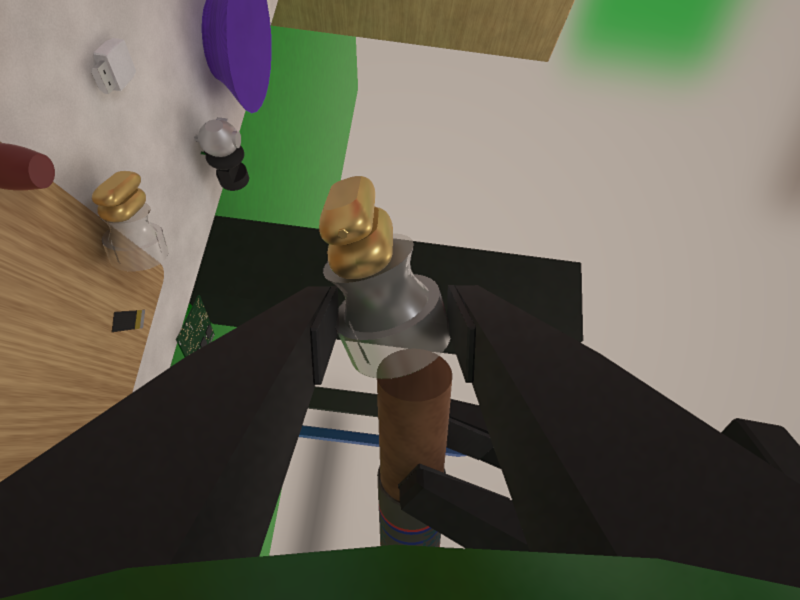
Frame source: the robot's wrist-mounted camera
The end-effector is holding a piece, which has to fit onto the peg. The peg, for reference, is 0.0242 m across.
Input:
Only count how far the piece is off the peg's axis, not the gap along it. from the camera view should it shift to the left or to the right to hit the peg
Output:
to the right

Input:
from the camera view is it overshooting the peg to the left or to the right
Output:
to the left

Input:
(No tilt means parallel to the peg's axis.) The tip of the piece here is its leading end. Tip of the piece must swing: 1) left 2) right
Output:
1

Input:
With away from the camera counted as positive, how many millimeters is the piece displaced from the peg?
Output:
2.8 mm

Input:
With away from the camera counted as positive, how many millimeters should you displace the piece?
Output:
-2.8 mm

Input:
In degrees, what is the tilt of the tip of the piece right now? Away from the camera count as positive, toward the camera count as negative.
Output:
-2°
